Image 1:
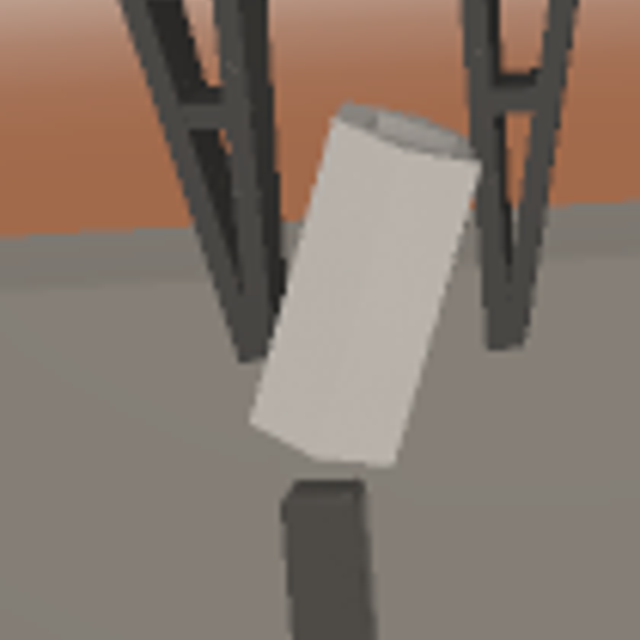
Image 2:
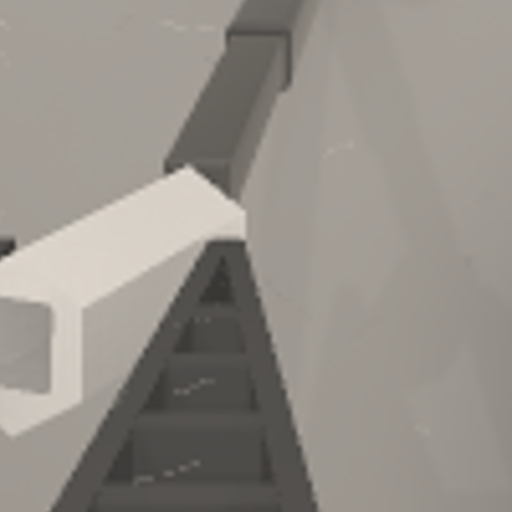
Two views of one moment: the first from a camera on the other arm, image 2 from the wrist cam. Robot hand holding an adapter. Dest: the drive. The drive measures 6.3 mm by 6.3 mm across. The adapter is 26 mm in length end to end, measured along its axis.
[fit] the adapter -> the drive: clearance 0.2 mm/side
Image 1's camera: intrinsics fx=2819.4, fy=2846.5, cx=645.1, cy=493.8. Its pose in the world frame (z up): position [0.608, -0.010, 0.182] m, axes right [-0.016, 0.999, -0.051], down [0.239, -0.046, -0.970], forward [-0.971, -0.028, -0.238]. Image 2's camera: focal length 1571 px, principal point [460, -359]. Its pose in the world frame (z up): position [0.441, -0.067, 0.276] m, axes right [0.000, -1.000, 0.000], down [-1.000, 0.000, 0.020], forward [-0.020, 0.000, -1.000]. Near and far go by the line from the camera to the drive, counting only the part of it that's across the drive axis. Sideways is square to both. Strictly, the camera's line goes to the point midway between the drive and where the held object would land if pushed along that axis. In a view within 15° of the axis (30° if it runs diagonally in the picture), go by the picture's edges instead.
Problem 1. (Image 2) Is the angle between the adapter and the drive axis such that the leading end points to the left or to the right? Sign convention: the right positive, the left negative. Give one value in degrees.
20
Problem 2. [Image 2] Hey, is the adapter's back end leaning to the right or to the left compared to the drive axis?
Left
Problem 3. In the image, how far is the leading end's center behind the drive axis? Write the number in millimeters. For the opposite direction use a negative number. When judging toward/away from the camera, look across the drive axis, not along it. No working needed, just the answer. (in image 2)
3
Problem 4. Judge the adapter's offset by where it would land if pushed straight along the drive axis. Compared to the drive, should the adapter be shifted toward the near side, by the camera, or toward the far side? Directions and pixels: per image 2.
Toward the near side, 3 mm.
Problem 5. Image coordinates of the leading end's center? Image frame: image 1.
[326, 434]
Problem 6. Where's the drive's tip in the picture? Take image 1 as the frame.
[323, 487]
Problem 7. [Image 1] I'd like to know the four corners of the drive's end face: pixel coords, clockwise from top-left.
[295, 481], [359, 478], [352, 493], [286, 496]
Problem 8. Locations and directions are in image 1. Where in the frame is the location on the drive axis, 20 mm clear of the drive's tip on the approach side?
[303, 240]
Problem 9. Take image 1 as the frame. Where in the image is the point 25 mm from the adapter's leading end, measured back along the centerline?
[409, 144]
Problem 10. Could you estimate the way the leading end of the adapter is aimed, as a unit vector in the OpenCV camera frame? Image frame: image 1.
[-0.30, 0.90, 0.31]
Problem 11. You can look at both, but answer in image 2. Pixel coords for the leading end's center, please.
[188, 241]
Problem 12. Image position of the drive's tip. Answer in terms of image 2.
[196, 194]
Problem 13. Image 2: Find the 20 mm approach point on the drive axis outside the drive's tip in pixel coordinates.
[154, 285]
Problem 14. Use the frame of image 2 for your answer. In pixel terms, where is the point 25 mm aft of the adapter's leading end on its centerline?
[22, 339]
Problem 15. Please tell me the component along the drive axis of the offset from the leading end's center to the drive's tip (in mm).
4 mm
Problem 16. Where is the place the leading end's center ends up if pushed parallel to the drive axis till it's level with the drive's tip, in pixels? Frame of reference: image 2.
[194, 225]
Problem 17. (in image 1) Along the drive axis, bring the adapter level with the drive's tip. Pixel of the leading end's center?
[329, 478]
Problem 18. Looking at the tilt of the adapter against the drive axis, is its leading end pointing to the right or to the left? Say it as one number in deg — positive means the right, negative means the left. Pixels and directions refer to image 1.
-19
